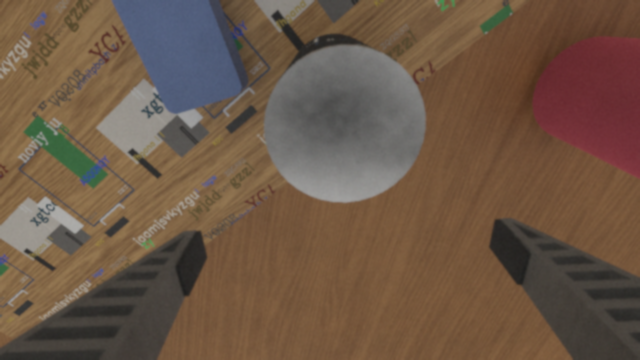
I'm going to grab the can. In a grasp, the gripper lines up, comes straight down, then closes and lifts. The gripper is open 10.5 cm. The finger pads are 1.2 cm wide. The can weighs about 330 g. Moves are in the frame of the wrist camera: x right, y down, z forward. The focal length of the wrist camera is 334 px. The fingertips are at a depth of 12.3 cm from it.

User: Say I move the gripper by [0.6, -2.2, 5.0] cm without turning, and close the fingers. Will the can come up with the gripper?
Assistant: No

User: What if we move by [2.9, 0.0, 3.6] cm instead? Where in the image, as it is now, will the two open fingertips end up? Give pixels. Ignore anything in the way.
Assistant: [290, 229] and [512, 221]

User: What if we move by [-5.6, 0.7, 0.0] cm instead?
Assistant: [53, 263] and [336, 253]

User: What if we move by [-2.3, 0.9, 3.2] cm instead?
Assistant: [179, 249] and [405, 240]

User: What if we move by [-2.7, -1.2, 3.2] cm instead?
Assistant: [169, 204] and [396, 195]
